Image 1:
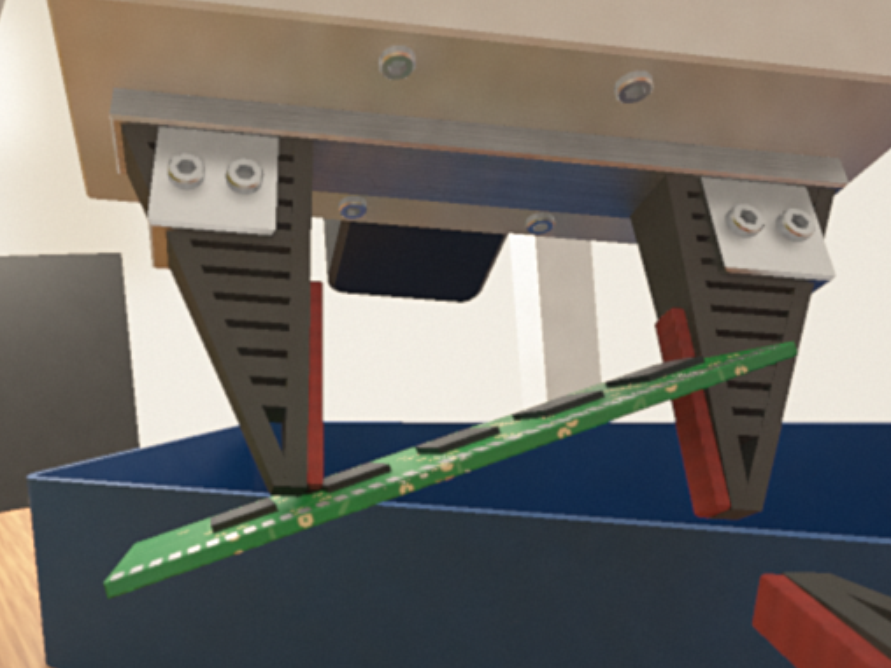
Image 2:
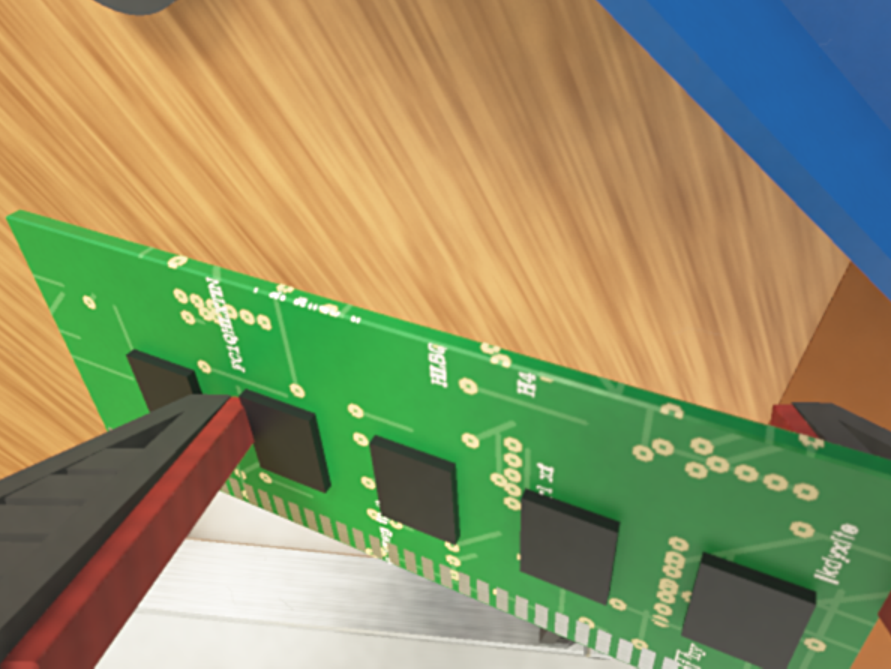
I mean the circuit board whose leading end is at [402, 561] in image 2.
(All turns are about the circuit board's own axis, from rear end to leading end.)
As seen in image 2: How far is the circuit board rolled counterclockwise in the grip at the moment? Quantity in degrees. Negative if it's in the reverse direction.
-22
